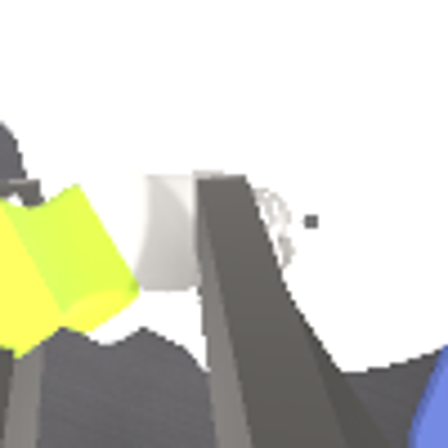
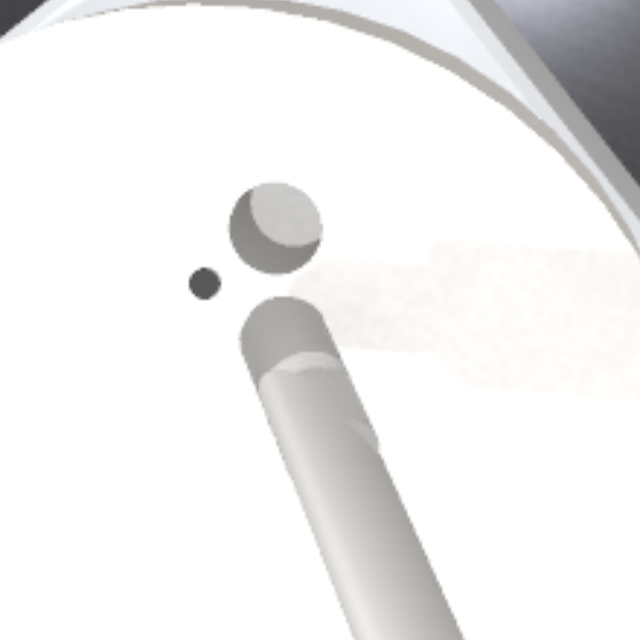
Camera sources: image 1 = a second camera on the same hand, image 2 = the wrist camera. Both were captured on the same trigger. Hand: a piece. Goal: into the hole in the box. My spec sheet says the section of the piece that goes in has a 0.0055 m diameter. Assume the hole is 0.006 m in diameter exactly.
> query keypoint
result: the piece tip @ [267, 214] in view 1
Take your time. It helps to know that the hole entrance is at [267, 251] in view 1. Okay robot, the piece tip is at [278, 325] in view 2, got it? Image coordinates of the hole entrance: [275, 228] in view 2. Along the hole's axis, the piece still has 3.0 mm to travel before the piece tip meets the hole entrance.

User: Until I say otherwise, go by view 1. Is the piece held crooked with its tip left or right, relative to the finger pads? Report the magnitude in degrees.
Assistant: Right, 18 degrees

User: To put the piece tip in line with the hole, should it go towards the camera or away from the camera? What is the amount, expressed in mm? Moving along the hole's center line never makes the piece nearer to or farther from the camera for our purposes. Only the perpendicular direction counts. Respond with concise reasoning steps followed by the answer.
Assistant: Tip at [267, 214], hole at [267, 251]
Gap along the axis ≈ 3.0 mm
Pushed straight in, it lands at [264, 202]
Its miss has a component of 48.6 px towards the camera
Scale that way ≈ 8.71 px/mm
Offset = 48.6 / 8.71 = 5.6 mm
Answer: Away, 5.6 mm

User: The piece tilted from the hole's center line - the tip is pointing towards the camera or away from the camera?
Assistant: Away

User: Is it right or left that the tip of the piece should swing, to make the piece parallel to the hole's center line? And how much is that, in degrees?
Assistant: Left, 12 degrees
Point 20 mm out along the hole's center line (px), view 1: [295, 355]
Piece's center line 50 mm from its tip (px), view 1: [123, 247]
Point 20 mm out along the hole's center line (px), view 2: [233, 286]
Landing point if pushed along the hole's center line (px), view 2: [283, 315]
